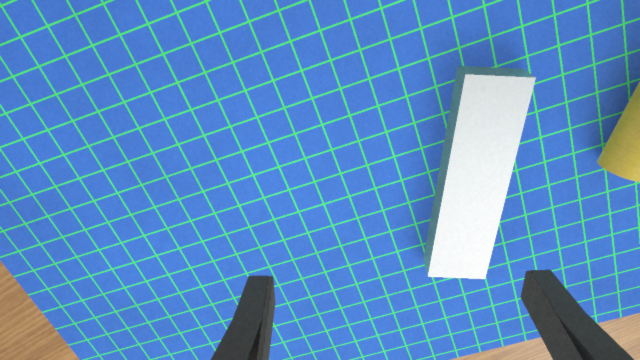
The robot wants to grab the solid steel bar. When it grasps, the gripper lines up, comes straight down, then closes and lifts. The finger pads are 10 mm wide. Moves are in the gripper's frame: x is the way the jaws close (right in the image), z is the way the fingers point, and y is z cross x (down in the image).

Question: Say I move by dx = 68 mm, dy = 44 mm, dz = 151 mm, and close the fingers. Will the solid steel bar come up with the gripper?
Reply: Yes.

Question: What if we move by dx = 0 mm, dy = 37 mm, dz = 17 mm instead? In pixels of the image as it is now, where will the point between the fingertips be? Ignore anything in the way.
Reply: [387, 335]

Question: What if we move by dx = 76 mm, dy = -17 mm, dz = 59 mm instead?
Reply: [578, 147]

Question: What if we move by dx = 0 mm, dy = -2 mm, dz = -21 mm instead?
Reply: [409, 333]

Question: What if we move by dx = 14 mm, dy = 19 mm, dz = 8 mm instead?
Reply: [433, 314]
